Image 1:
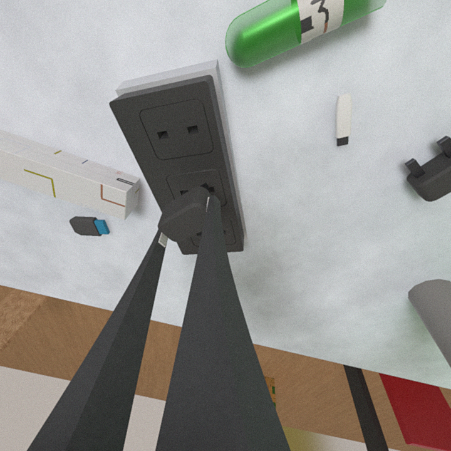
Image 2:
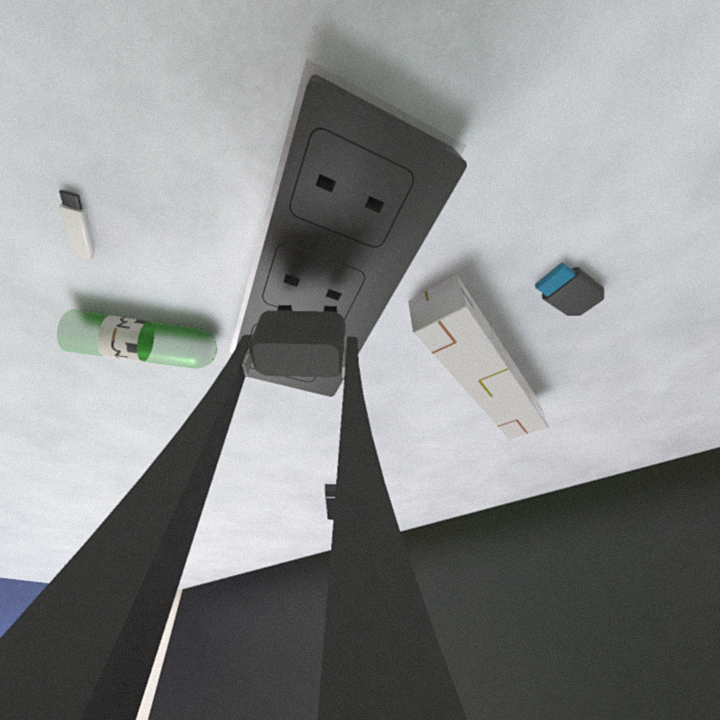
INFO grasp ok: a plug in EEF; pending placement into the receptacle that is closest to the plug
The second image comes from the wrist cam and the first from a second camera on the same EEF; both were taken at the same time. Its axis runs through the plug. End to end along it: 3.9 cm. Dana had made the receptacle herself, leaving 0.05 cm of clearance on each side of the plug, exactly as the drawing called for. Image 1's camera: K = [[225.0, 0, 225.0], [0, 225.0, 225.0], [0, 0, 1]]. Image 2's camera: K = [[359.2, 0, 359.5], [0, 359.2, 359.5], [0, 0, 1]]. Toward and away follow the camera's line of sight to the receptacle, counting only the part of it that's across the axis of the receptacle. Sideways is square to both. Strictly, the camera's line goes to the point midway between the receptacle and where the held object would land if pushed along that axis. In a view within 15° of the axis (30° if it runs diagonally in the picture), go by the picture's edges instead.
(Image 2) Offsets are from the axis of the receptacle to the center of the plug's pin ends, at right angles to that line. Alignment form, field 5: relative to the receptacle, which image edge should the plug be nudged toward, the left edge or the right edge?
Right edge

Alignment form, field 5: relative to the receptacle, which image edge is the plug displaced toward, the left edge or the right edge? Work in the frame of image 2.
Left edge

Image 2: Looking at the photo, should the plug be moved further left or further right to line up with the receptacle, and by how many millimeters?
Further right, 1.5 mm

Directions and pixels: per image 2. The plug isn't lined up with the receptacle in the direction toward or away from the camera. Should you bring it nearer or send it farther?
Nearer

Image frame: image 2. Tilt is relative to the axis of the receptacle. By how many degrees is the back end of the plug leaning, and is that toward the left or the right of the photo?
4°, toward the left.

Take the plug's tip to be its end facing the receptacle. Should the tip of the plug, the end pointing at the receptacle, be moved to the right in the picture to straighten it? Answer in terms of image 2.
No

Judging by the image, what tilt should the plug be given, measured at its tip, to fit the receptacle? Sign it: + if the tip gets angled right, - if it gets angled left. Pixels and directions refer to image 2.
-4°

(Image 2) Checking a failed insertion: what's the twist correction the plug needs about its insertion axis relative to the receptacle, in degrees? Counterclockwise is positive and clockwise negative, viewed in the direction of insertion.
-23°

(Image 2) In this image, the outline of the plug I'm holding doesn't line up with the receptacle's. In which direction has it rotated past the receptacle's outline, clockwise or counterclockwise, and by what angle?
Counterclockwise, 23°.

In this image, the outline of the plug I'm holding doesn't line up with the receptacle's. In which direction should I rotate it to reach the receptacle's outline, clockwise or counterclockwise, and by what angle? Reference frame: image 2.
Clockwise, 23°.
